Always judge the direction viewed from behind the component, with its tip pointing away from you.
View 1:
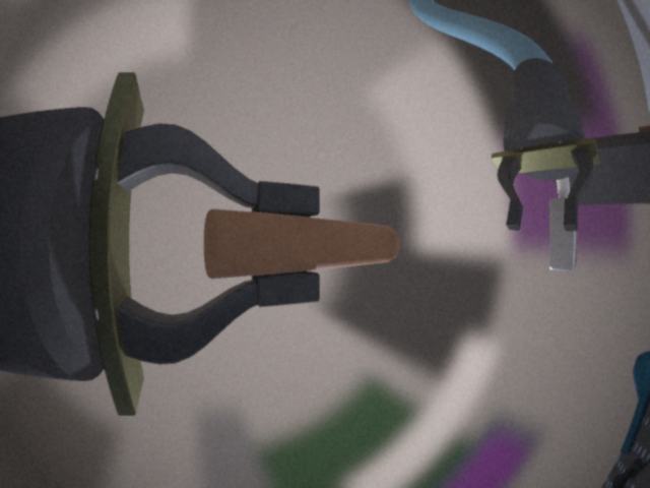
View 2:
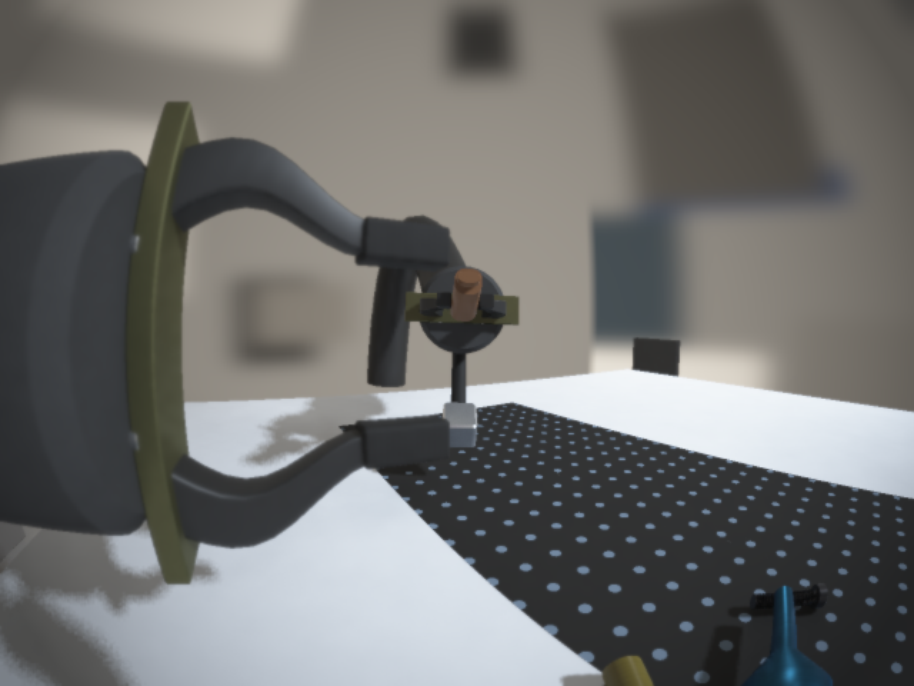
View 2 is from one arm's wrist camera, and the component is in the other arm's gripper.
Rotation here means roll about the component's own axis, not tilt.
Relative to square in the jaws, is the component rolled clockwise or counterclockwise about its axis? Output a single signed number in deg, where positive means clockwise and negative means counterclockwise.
-2.0
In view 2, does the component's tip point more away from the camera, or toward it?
Toward
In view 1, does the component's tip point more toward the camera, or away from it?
Away
